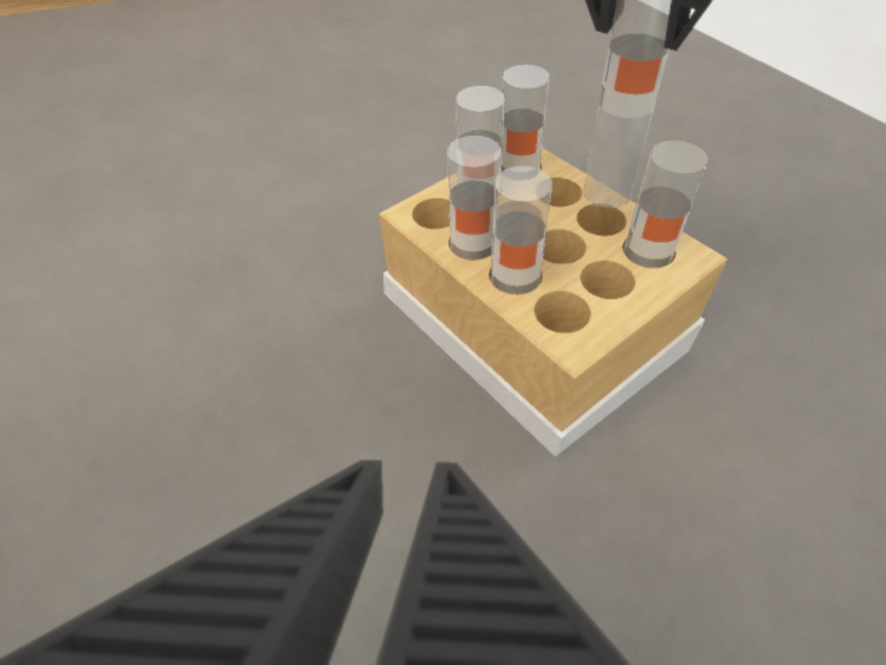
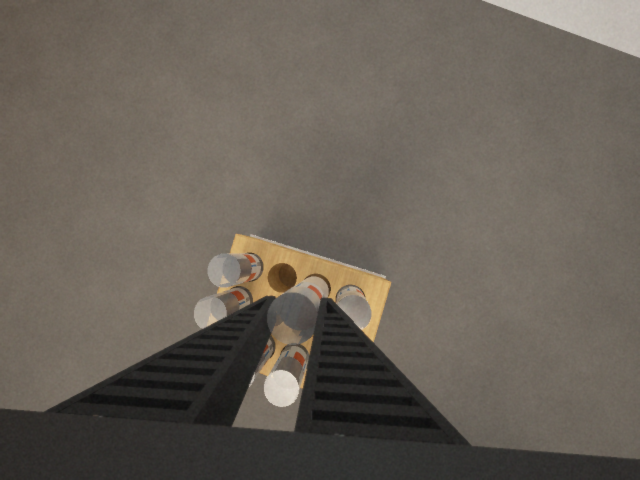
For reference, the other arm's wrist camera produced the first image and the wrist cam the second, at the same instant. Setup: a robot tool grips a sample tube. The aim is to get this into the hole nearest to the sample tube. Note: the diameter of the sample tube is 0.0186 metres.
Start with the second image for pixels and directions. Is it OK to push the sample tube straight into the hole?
Yes. It's lined up and straight, so push it straight in.
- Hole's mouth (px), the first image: (601, 219)
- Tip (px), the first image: (606, 194)
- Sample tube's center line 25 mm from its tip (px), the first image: (619, 138)
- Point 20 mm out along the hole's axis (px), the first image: (610, 178)
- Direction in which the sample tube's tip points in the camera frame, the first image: [0.04, 0.63, 0.78]
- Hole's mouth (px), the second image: (315, 288)
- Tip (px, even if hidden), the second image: (314, 291)
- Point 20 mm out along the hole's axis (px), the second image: (312, 292)
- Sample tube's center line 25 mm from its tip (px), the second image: (309, 296)
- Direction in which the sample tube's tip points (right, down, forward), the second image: [0.10, 0.06, 0.99]
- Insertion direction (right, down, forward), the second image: [0.09, 0.06, 0.99]
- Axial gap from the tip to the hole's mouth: 13 mm
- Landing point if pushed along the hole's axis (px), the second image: (315, 288)
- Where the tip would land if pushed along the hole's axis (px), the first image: (601, 219)
